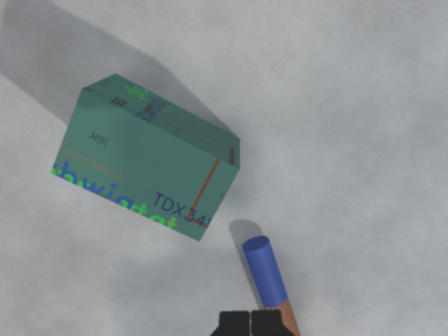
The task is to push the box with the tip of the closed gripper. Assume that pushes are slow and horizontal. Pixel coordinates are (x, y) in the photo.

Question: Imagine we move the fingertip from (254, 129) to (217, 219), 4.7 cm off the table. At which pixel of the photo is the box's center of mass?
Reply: (155, 153)

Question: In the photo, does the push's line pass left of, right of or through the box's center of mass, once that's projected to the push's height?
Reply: Right of it

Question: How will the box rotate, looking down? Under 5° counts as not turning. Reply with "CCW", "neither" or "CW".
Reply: CW
